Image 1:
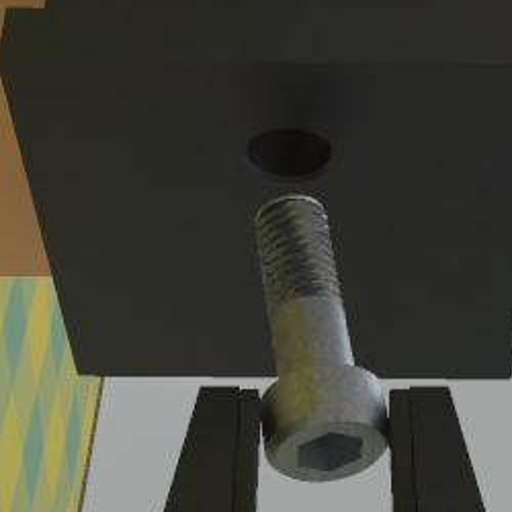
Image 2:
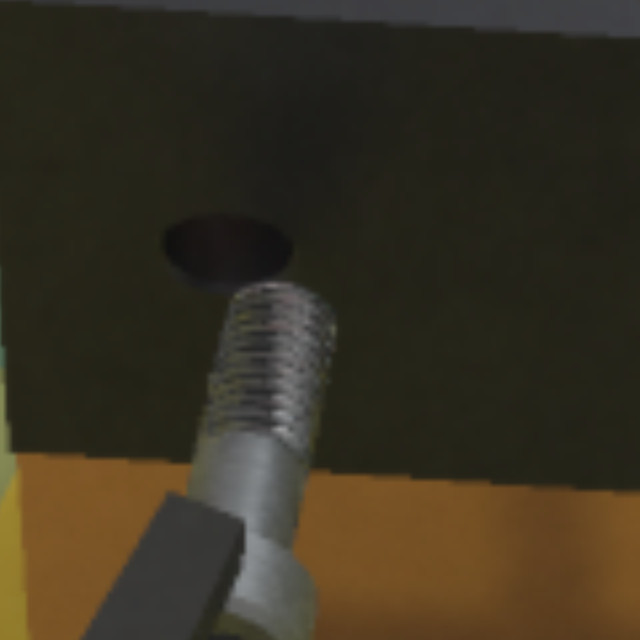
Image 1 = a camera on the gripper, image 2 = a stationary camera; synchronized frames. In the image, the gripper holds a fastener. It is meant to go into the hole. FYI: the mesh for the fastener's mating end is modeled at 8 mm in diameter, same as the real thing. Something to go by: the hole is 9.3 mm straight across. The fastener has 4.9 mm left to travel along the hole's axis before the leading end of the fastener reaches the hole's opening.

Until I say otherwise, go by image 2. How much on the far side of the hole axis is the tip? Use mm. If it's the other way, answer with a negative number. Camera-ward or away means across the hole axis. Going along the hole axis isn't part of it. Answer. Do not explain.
-0.3

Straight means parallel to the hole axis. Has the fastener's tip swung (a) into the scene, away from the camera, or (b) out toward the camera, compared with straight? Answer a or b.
a

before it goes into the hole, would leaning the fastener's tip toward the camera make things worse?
no

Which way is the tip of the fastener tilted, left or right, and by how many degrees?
Right, 6 degrees
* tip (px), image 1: (289, 215)
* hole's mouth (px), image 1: (288, 156)
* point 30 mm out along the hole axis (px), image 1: (281, 410)
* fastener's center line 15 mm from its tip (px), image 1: (308, 328)
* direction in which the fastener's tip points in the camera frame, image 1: [-0.15, -0.68, 0.71]
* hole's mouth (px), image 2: (227, 255)
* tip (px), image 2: (282, 316)
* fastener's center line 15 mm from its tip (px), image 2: (246, 484)
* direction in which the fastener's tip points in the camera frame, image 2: [0.18, -0.61, 0.77]
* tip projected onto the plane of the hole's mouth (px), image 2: (286, 258)
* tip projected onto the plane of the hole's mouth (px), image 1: (290, 178)

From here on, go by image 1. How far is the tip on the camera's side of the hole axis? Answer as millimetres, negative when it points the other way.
-4.2
